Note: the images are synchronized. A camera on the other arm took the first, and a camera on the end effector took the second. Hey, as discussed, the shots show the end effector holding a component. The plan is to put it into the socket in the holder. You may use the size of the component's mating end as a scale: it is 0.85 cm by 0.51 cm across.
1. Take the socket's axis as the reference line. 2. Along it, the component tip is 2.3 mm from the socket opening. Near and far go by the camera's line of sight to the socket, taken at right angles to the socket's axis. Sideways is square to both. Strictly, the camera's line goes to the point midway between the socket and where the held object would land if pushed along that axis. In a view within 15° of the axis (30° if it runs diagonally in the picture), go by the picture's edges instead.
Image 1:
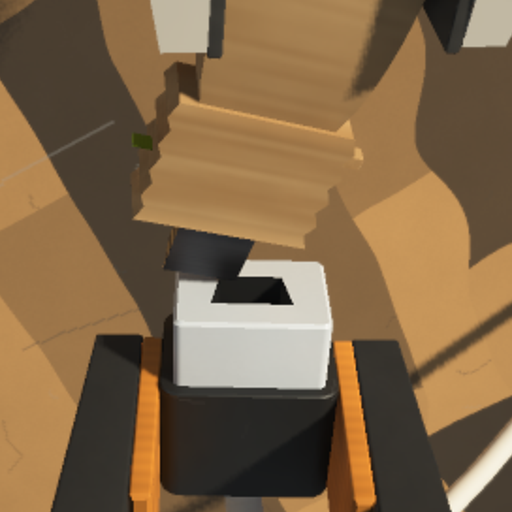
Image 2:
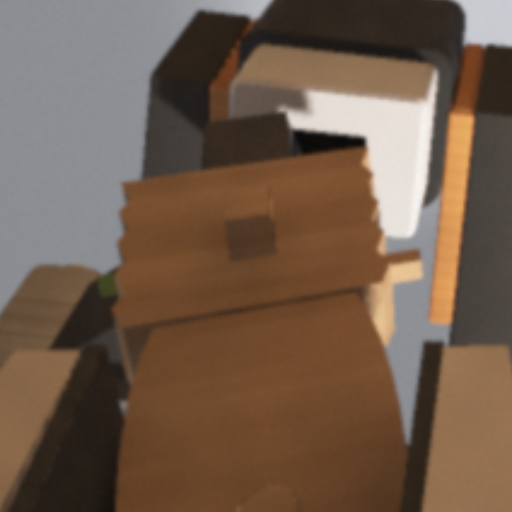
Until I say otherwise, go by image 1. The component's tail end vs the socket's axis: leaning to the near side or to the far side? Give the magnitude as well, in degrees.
Near side, 13°
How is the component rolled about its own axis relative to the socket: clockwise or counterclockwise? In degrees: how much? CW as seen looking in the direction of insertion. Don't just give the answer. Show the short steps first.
Across its tip, its midline runs from (161, 253) to (232, 265)
Matched to the socket, that would run from (161, 250) to (232, 268)
So it's rolled about 7° counterclockwise
Final answer: Counterclockwise, 7°
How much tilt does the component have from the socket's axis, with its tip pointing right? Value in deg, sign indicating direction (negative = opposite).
-17
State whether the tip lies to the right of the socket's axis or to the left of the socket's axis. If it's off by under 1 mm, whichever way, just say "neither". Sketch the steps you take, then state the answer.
Tip at (197, 259), socket at (251, 290)
Gap along the axis ≈ 2.3 mm
Pushed straight in, it lands at (197, 277)
Its miss has a component of 54.5 px left
Scale that way ≈ 8.94 px/mm
Offset = 54.5 / 8.94 = 6.1 mm
Final answer: Left
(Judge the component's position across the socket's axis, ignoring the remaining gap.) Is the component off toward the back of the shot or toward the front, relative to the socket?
Toward the back
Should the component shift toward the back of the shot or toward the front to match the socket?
Toward the front
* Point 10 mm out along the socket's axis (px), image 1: (255, 209)
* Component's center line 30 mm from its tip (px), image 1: (296, 29)
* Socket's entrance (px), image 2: (323, 160)
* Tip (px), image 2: (249, 139)
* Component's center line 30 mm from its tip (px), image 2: (266, 430)
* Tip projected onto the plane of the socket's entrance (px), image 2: (255, 127)
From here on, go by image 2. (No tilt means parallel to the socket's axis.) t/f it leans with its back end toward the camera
false
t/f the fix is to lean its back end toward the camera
true
